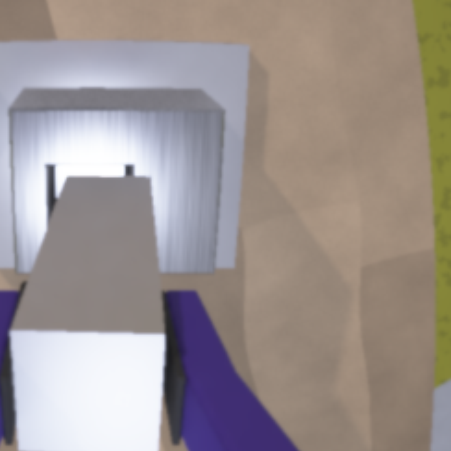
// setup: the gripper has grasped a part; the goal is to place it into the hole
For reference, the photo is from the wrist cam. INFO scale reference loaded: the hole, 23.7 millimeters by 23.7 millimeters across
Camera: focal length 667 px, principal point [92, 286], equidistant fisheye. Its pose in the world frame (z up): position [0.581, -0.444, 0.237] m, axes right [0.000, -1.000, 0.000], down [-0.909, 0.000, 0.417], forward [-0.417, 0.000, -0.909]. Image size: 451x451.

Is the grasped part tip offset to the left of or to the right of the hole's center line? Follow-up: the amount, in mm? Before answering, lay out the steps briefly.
Tip at [108, 215], hole at [89, 205]
Gap along the axis ≈ 8.4 mm
Pushed straight in, it lands at [107, 206]
Its miss has a component of 17.8 px right
Scale that way ≈ 3.44 px/mm
Offset = 17.8 / 3.44 = 5.2 mm
Answer: Right, 5.2 mm

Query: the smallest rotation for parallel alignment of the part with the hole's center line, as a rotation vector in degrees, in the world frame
[3, 0, 0]

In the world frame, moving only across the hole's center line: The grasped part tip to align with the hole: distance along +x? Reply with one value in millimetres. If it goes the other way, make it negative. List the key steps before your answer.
Move right ≈ -5.2 mm, along [0.03, -1.00, 0.00]
Move to the far side ≈ -0.3 mm, along [-1.00, -0.03, 0.00]
x: -5.2 × 0.03 + -0.3 × -1.0 = 0.1 mm
Answer: 0.1

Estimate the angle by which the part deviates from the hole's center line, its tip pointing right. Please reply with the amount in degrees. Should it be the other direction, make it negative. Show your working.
Tip at [108, 215]
50 mm back along its center line: [99, 291]
If it were straight, that would be at [113, 291]
The difference has a component of 13.9 px left
At about 4.76 px/mm, that's 13.9 / 4.76 = 2.9 mm
Its back end leans asin(2.9 / 50) = 3° that way, so its tip points right
Answer: 3
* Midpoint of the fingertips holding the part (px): [92, 319]
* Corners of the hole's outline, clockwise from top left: [48, 166], [131, 166], [129, 243], [50, 243]
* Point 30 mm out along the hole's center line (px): [89, 242]
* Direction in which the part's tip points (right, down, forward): [0.06, -0.42, 0.91]
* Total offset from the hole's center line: 5.2 mm
